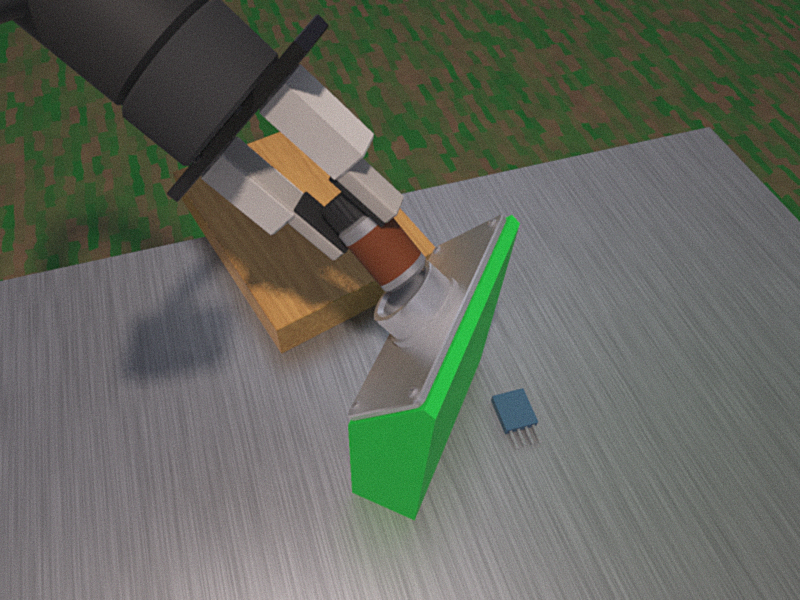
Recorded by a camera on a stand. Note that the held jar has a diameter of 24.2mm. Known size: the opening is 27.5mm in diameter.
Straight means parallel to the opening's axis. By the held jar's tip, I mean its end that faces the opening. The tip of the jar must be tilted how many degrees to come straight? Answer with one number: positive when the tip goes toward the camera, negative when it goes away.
-6°

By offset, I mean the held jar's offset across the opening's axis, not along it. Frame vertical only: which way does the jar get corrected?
Toward the bottom

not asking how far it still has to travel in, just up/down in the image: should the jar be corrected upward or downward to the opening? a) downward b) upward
a

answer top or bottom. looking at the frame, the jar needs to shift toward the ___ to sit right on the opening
bottom

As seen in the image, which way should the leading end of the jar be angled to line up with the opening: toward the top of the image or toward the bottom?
top

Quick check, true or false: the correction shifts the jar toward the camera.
False
